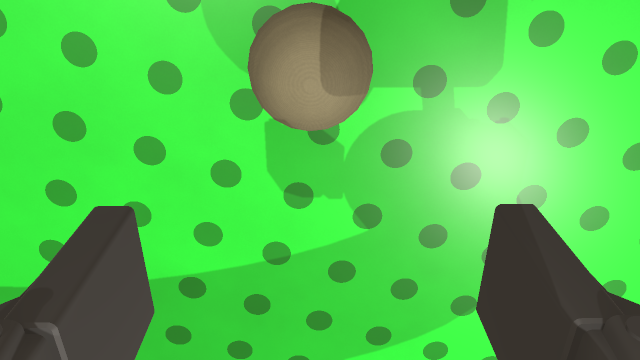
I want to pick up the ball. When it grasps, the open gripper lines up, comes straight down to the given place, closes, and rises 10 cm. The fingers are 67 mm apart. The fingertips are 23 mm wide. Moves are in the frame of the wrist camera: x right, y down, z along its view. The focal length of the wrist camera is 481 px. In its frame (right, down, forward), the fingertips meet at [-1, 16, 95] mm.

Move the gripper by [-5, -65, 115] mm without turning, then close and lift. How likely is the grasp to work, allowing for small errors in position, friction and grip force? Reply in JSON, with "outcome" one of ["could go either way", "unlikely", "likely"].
{"outcome": "likely"}
